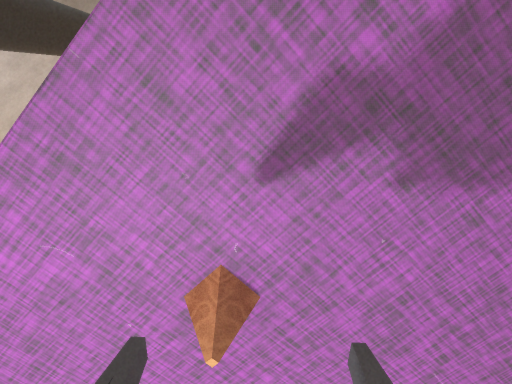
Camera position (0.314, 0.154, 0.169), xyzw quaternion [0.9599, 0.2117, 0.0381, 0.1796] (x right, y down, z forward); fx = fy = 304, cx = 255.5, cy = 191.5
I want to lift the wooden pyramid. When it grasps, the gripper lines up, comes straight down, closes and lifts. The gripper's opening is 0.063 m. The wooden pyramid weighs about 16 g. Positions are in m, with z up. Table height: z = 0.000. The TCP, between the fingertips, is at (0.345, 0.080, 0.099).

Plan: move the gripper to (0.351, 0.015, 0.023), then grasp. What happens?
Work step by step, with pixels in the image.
Open fingertips: (165, 319) and (267, 322)
Their height above the table: 0.023 m
Way in: clear.
The fingers overlap it by 0.028 m from their tips.
Width at the pads: 0.031 m
Once gripped, the pads press on it about 25° from head-on.
Weight: about 16 g
Center of mass: (219, 312), 0.001 m horizontally from the middle of where it's gripped
The pads can hold that.
Answer: It's held firmly, and lifts cleanly.
